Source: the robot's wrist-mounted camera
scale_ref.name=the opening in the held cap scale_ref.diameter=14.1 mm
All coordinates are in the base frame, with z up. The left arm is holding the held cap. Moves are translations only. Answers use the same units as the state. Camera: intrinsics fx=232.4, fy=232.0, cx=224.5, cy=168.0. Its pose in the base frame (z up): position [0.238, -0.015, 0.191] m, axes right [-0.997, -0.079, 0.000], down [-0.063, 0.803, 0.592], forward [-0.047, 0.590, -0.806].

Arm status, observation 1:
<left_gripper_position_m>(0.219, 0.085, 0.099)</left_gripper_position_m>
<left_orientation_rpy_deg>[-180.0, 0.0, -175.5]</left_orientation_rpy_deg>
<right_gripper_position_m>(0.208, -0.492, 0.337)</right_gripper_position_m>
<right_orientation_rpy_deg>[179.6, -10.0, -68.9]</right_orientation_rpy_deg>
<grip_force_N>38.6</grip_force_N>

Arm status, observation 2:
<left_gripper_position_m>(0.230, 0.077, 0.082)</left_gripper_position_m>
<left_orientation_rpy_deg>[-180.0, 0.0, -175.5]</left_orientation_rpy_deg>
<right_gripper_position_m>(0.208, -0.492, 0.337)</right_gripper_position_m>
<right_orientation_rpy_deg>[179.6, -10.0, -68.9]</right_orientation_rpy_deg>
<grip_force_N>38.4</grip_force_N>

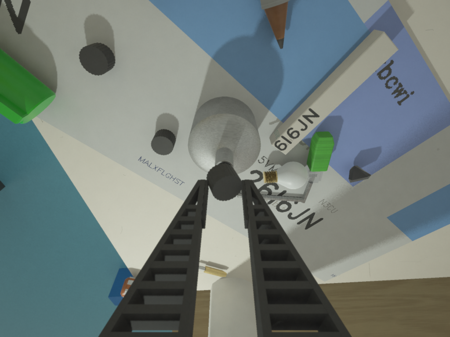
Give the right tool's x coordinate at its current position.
0.208

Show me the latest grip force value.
38.4 N

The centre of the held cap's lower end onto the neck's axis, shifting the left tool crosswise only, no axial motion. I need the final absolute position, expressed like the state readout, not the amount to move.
(0.228, 0.077, 0.082)

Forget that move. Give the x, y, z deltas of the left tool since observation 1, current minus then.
(0.011, -0.008, -0.017)
